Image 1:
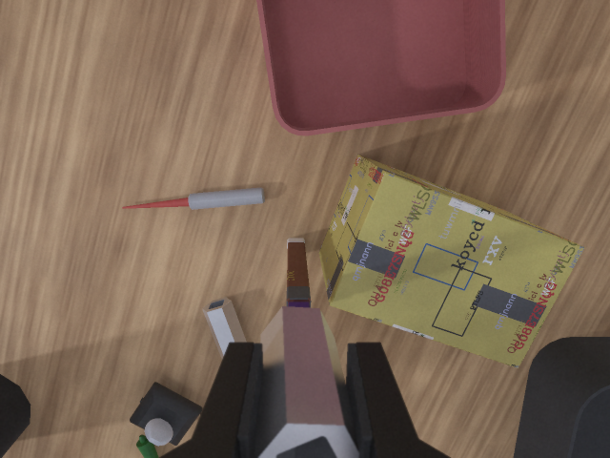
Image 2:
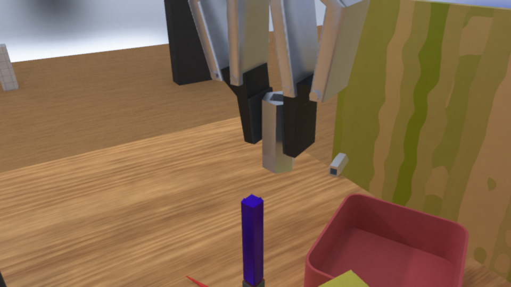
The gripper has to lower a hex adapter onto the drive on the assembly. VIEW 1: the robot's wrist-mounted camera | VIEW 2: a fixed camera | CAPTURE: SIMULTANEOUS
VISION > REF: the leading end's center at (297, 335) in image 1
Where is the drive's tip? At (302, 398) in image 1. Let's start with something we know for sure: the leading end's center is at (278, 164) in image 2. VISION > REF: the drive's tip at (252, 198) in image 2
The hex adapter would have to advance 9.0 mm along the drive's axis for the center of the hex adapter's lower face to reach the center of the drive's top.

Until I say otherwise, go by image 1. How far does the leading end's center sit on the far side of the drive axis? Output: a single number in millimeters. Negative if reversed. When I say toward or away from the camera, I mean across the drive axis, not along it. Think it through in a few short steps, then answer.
Image 1: leading end at (297, 335), drive at (302, 398)
Image 2: leading end at (278, 164), drive at (252, 198)
Let g be the gap along the axis, d the offset away from image 1's camera, and s the offset to the right in image 1
s ≈ -0.6 mm
In image 1 it looks -16.3 mm out along the axis: 0.59 g + 0.81 d = -16.3
In image 2 it looks 19.6 mm out along the axis: 0.82 g - 0.45 d - 0.36 s = 19.6
Solving: g = 9.0 mm, d = -26.7 mm
=> -26.7

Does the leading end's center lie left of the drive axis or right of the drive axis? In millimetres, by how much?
0.6 mm left

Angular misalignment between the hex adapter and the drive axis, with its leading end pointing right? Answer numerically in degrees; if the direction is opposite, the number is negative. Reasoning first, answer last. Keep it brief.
Leading end at (297, 335)
30 mm back along its center line: (305, 411)
If it were straight, that would be at (300, 406)
The difference has a component of 5.0 px right
At about 4.75 px/mm, that's 5.0 / 4.75 = 1.1 mm
Its back end leans asin(1.1 / 30) = 2° that way, so its leading end points left
=> -2

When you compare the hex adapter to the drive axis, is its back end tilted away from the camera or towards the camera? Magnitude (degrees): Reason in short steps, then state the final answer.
If it were straight, the hex adapter would be seen about 29° from end-on
It's seen about 32° from end-on
Its back end leans 32 - 29 = 3° away from the camera, so its leading end points towards the camera
=> 3° away

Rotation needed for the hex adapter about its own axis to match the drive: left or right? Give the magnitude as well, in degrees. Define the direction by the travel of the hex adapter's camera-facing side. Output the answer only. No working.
24° right
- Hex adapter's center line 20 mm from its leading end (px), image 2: (279, 135)
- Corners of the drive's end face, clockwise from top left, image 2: (242, 198), (251, 192), (261, 197), (253, 203)
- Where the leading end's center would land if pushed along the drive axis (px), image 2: (278, 177)
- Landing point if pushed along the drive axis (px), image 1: (297, 320)

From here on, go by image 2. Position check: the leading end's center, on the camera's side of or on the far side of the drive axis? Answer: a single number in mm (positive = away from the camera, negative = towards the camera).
21.9

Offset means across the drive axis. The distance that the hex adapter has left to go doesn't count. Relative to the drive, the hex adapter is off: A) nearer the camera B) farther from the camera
B
